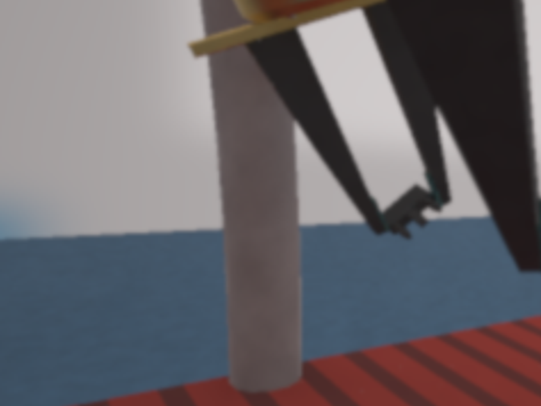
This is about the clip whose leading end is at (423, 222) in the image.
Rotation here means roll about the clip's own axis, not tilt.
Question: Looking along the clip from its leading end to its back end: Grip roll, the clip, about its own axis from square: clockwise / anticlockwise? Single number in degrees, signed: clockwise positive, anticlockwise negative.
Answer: -17
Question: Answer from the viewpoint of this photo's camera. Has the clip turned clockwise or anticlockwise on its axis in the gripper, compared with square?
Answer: Anticlockwise
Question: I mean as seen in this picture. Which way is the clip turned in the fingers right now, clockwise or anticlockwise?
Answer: Anticlockwise
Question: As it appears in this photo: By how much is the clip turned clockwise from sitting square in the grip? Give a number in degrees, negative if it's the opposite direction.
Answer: -17
